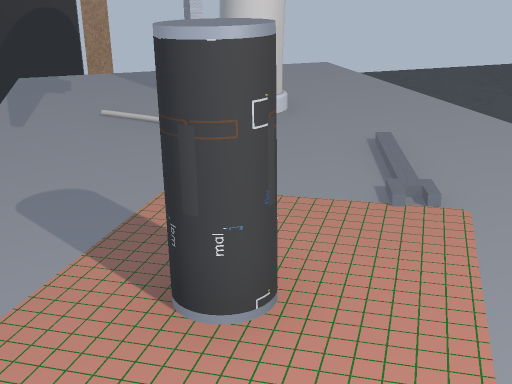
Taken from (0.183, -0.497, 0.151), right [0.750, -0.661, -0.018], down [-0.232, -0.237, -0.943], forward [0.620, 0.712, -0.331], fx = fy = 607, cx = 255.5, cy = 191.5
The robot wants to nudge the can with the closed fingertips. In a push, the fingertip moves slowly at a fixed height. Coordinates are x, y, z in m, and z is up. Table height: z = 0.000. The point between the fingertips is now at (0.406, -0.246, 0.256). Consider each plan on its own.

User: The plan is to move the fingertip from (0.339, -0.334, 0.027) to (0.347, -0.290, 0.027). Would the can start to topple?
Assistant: No

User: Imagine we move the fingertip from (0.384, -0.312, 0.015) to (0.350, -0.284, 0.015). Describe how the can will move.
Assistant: It slides along, and stays upright.

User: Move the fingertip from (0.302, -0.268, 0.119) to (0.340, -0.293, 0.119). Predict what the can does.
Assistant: It starts to tip over.

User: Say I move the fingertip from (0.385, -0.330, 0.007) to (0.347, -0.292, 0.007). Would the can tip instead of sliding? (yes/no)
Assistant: no

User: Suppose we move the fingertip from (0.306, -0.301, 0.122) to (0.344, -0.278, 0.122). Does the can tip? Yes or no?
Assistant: Yes

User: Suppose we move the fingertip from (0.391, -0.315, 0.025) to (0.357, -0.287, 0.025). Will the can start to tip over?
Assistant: No.

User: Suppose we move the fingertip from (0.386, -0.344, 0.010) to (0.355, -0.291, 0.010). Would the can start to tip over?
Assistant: No.
